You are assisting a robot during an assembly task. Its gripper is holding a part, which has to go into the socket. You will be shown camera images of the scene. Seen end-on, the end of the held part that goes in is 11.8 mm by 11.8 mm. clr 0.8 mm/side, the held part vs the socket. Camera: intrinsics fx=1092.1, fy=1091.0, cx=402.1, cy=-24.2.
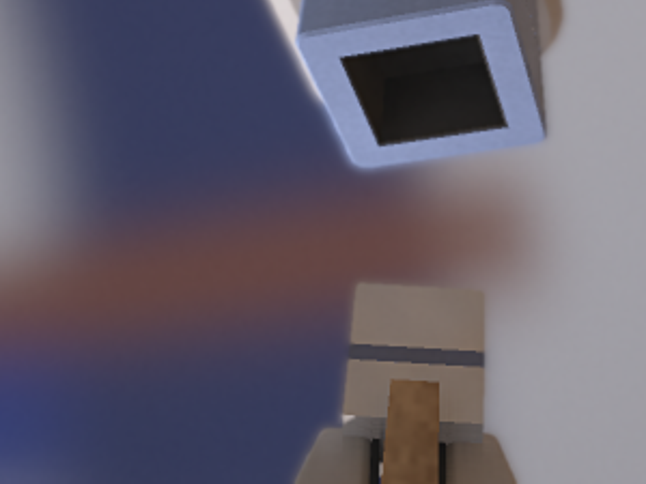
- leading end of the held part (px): (419, 317)
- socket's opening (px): (426, 93)
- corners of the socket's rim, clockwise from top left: (342, 59), (476, 36), (505, 125), (380, 144)
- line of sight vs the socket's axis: 48°
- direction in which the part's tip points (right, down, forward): [0.06, -0.68, 0.73]
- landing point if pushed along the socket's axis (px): (423, 157)
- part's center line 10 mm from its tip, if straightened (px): (416, 419)

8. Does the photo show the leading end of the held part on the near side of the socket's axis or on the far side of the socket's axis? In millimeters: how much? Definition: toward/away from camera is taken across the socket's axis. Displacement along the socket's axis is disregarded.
10.3 mm to the far side

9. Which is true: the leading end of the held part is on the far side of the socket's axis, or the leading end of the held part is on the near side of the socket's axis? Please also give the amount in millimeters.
10.3 mm to the far side

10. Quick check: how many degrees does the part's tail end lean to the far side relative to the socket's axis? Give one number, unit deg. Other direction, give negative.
1

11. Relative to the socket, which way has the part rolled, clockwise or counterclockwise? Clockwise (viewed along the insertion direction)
clockwise

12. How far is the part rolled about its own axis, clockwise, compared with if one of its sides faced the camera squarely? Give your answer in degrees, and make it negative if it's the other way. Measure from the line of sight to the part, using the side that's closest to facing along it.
-1
